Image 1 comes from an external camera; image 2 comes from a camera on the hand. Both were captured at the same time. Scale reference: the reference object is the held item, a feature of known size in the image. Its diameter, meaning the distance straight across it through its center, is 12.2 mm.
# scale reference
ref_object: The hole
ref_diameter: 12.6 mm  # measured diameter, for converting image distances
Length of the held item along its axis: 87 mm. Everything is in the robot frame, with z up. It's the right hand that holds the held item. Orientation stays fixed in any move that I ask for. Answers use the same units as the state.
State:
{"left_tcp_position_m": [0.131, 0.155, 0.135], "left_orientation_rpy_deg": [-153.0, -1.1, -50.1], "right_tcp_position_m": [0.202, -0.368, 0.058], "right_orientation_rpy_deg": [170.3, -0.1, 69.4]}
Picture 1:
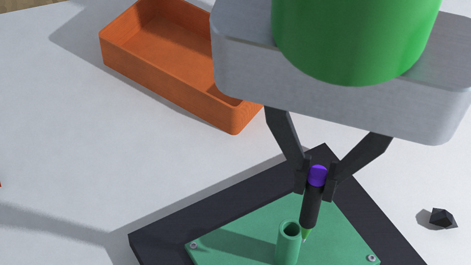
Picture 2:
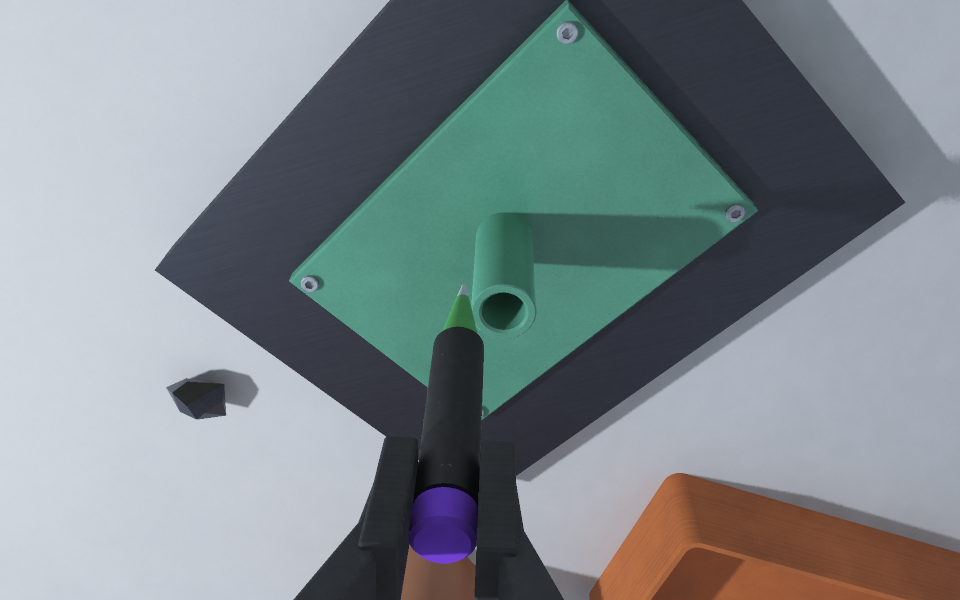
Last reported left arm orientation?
[-153.0, -1.1, -50.1]
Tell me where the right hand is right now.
[0.202, -0.368, 0.058]
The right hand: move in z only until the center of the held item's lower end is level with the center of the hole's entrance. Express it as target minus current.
[0.000, 0.000, -0.006]
